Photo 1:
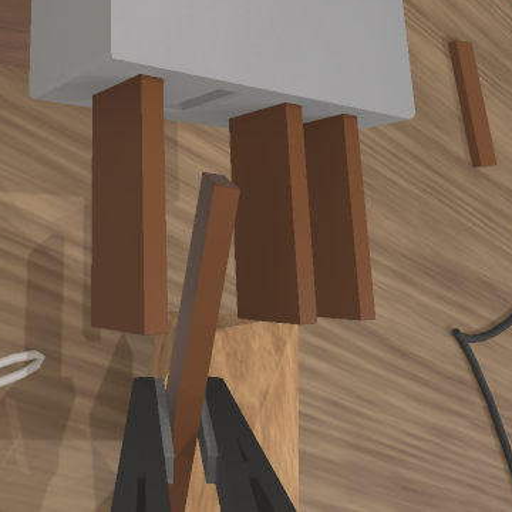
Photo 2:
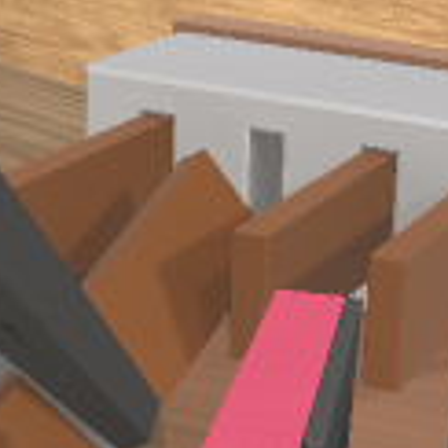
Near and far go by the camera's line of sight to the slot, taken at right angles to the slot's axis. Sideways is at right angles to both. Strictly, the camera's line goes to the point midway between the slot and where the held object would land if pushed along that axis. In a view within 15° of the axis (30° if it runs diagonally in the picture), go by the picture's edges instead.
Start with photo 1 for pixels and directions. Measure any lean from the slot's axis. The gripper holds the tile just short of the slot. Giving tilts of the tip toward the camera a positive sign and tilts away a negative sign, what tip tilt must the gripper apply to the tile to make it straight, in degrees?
-15°
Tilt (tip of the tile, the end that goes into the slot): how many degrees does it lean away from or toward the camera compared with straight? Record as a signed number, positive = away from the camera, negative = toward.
-15°
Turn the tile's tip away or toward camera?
away
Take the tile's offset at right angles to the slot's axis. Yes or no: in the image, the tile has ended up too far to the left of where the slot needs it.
No
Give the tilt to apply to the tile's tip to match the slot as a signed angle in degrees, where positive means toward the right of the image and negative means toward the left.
-12°
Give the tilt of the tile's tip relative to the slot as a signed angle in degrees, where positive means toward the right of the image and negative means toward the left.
+12°
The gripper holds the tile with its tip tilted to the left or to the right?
The tip is tilted to the right.
